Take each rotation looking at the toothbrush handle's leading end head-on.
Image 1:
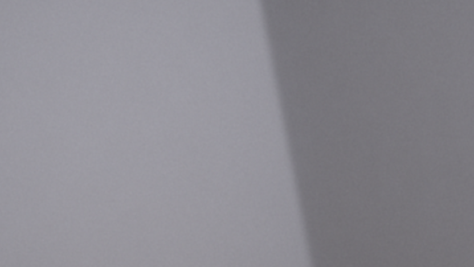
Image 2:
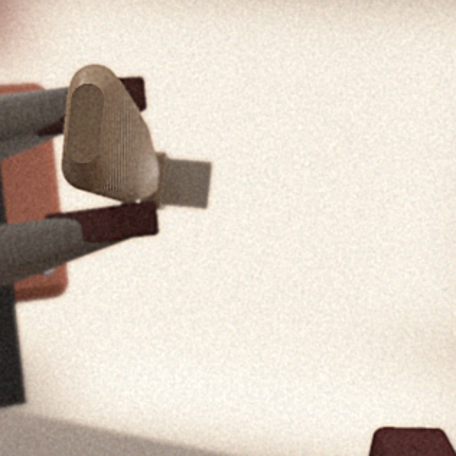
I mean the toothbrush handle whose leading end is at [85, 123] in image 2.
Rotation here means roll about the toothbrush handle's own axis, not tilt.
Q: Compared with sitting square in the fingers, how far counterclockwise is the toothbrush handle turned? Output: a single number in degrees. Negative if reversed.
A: -12
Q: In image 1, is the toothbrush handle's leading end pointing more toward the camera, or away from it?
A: Away
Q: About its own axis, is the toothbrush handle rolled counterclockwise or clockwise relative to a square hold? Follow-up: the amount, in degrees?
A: 12 deg clockwise
